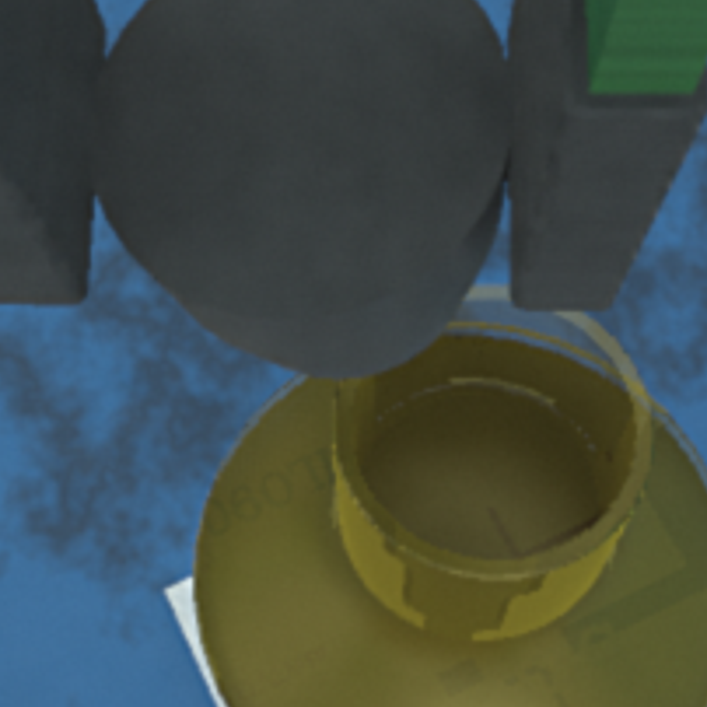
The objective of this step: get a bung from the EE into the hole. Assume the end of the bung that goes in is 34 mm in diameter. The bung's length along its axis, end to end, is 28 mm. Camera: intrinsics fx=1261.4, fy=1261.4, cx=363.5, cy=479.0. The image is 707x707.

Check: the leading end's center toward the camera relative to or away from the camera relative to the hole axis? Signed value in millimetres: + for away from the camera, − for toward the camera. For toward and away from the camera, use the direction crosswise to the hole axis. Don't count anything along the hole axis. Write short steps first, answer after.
Leading end at (342, 253), hole at (493, 423)
Gap along the axis ≈ 26.7 mm
Pushed straight in, it lands at (348, 368)
Its miss has a component of 45.1 px away from the camera
Scale that way ≈ 7.38 px/mm
Offset = 45.1 / 7.38 = 6.1 mm
=> 6.1
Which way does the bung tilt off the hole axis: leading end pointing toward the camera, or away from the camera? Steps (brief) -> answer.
Leading end at (342, 253)
20 mm back along its center line: (311, 161)
If it were straight, that would be at (336, 134)
The difference has a component of 26.3 px toward the camera
At about 9.38 px/mm, that's 26.3 / 9.38 = 2.8 mm
Its tail end leans asin(2.8 / 20) = 8° that way, so its leading end points away from the camera
=> Away
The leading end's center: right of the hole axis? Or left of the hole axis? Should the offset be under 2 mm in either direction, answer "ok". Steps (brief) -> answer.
Leading end at (342, 253), hole at (493, 423)
Gap along the axis ≈ 26.7 mm
Pushed straight in, it lands at (348, 368)
Its miss has a component of 148.6 px left
Scale that way ≈ 8.15 px/mm
Offset = 148.6 / 8.15 = 18.2 mm
=> Left
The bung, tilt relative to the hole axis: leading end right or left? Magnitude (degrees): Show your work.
Leading end at (342, 253)
20 mm back along its center line: (311, 161)
If it were straight, that would be at (336, 134)
The difference has a component of 22.5 px left
At about 11.18 px/mm, that's 22.5 / 11.18 = 2.0 mm
Its tail end leans asin(2.0 / 20) = 6° that way, so its leading end points right
=> Right, 6 degrees
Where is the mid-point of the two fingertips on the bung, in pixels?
(302, 163)
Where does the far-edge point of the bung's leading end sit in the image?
(351, 134)
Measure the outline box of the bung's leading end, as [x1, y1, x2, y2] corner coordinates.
[214, 134, 473, 378]
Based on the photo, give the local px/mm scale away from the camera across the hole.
7.5
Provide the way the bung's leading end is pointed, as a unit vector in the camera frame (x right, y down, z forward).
[0.12, 0.24, 0.96]
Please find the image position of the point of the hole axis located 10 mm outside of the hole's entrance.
(500, 388)
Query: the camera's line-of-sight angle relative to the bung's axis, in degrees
25 degrees
